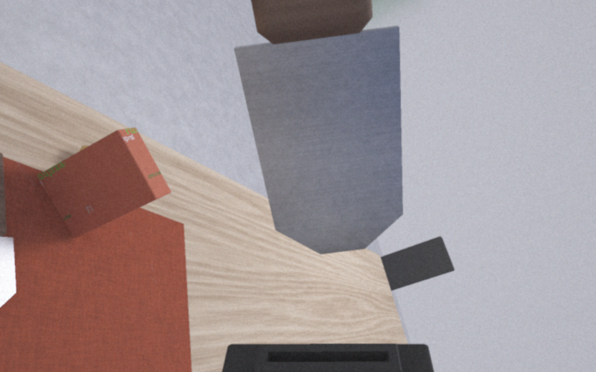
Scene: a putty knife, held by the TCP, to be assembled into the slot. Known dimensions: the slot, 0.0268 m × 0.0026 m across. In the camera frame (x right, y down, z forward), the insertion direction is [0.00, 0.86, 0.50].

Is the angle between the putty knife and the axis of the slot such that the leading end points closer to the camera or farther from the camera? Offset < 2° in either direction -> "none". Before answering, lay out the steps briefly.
Leading end at [342, 250]
30 mm back along its center line: [326, 116]
If it were straight, that would be at [345, 115]
The difference has a component of 0.3 px closer to the camera
At about 1.85 px/mm, that's 0.3 / 1.85 = 0.2 mm
Its tail end leans asin(0.2 / 30) = 0° that way
Answer: none

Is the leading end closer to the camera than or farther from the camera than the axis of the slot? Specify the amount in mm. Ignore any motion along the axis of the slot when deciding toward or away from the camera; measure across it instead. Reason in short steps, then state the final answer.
Leading end at [342, 250], slot at [327, 356]
Gap along the axis ≈ 21.5 mm
Pushed straight in, it lands at [340, 320]
Its miss has a component of 36.5 px farther from the camera
Scale that way ≈ 3.59 px/mm
Offset = 36.5 / 3.59 = 10.2 mm
Answer: 10.2 mm farther

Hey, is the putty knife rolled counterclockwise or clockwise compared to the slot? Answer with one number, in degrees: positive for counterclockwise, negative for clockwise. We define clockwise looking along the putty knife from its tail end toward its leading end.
+3

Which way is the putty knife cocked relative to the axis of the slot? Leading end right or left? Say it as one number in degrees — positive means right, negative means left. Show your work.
Leading end at [342, 250]
30 mm back along its center line: [326, 116]
If it were straight, that would be at [345, 115]
The difference has a component of 19.6 px left
At about 5.72 px/mm, that's 19.6 / 5.72 = 3.4 mm
Its tail end leans asin(3.4 / 30) = 7° that way, so its leading end points right
Answer: +7

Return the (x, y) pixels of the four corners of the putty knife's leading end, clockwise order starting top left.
[320, 251], [364, 246], [364, 249], [320, 254]
